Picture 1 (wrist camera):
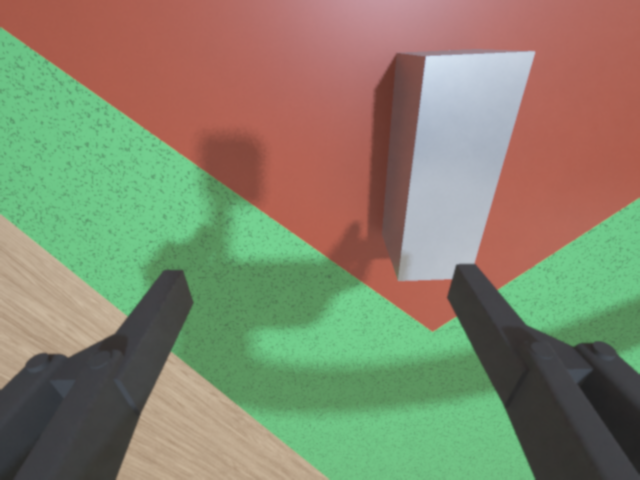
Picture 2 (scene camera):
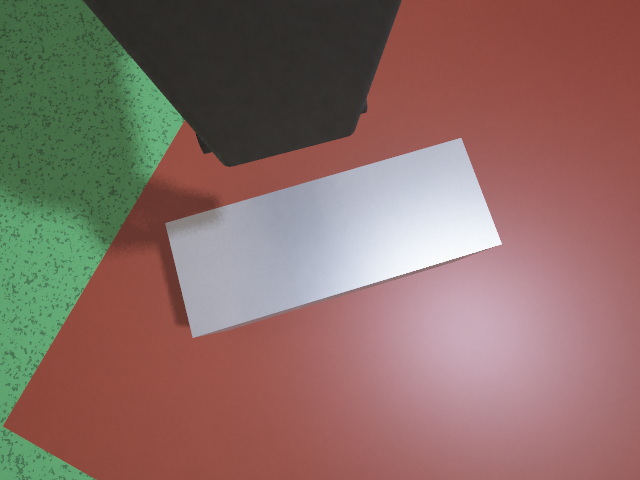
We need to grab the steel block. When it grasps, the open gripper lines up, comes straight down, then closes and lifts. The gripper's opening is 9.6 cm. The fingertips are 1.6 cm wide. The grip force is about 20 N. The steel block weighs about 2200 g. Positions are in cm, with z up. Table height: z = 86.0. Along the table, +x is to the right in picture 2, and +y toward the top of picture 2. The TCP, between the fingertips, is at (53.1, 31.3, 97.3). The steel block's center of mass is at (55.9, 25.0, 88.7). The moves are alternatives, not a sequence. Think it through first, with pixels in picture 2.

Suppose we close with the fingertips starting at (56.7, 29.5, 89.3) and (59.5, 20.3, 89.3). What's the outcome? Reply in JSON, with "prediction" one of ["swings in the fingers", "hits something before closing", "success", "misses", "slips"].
Open fingertips: (348, 142) and (420, 355)
Their height above the table: 3.3 cm
Way in: clear.
The fingers overlap it by 2.1 cm from their tips.
Width at the pads: 4.4 cm
Once gripped, the pads press on it head-on.
Weight: about 2200 g
Center of mass: (330, 245), 2.1 cm horizontally from the middle of where it's gripped
That's more twist than the pads can resist.
Answer: {"prediction": "swings in the fingers"}

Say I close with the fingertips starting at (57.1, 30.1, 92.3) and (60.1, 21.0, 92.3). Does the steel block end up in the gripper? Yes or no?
Open fingertips: (365, 96) and (460, 344)
Their height above the table: 6.3 cm
Way in: clear.
Between the pads: nothing. They close 0.8 cm short of it.
Answer: No
